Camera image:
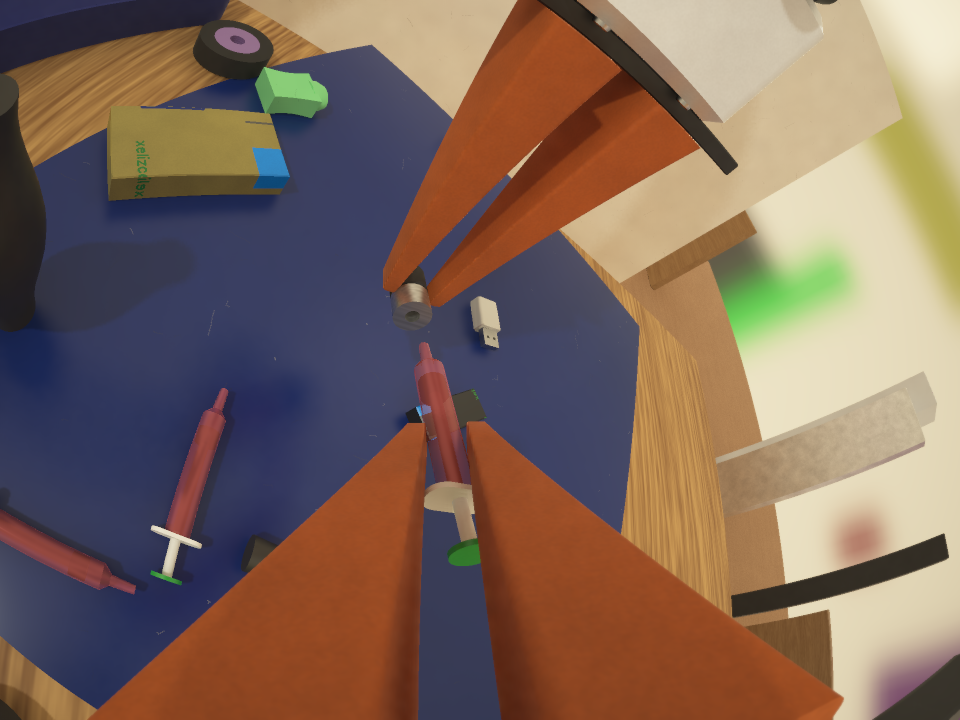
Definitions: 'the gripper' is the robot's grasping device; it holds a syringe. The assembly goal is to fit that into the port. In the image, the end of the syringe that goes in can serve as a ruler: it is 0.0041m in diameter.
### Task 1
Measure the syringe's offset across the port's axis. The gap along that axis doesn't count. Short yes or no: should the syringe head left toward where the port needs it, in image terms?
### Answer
Yes
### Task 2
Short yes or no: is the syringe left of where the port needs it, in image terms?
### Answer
No
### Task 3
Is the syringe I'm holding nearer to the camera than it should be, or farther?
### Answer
It's nearer than it should be.
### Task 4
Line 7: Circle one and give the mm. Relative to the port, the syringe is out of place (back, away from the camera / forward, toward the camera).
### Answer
Forward, toward the camera, 2.7 mm
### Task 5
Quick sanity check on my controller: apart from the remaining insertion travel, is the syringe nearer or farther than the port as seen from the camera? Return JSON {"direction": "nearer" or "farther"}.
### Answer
{"direction": "nearer"}
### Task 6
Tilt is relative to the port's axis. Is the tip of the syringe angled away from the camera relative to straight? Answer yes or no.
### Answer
yes
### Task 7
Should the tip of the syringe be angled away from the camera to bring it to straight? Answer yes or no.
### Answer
no
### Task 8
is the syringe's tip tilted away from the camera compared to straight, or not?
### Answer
yes
